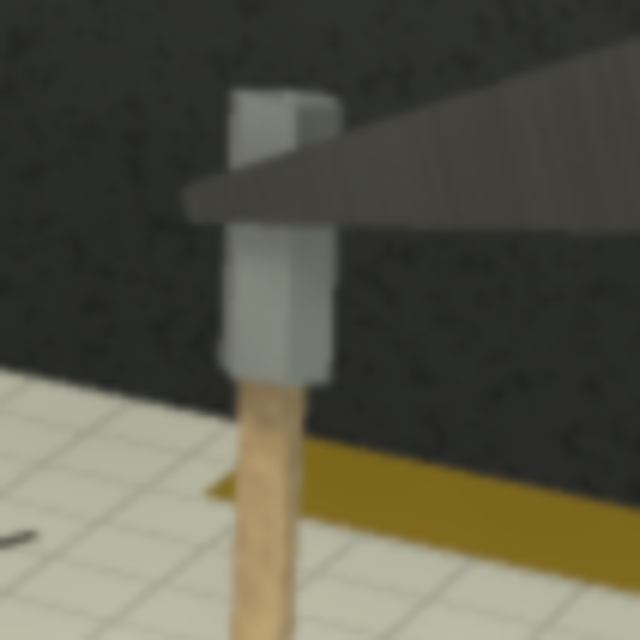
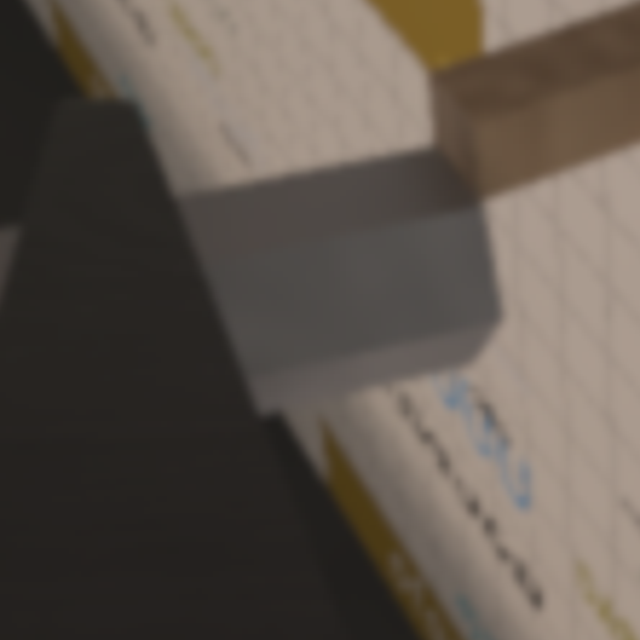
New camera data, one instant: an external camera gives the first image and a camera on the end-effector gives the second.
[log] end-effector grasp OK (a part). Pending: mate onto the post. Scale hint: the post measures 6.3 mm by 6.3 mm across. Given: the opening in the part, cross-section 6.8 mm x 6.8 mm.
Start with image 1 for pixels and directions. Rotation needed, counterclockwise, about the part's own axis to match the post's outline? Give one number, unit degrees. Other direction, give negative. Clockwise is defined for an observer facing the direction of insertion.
30.4

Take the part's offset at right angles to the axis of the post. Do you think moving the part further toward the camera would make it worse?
Yes

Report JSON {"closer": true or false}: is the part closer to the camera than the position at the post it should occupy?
{"closer": true}

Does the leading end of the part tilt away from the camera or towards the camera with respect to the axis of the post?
Towards

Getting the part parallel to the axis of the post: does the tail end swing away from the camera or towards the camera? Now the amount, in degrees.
Towards, 8.4 degrees
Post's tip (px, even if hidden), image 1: (272, 368)
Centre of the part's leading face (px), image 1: (274, 375)
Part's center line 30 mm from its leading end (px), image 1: (284, 127)
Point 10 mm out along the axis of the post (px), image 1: (276, 289)
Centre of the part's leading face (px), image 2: (458, 253)
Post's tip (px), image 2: (453, 137)
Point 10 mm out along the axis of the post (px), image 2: (307, 189)
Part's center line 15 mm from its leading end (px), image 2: (230, 302)
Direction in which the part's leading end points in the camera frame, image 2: [0.95, -0.13, 0.29]
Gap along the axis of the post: 2 mm
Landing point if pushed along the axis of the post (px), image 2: (480, 245)
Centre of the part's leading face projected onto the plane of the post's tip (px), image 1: (274, 388)

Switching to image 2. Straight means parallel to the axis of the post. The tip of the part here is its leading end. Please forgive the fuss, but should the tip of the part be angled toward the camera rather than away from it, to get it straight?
Yes

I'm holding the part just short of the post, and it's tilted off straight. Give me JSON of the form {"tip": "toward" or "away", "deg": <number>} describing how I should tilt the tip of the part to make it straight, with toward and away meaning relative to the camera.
{"tip": "toward", "deg": 3.2}

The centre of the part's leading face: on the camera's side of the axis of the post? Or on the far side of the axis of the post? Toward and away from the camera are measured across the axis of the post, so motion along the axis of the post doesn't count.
Far side

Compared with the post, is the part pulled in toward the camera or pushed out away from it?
Pushed out
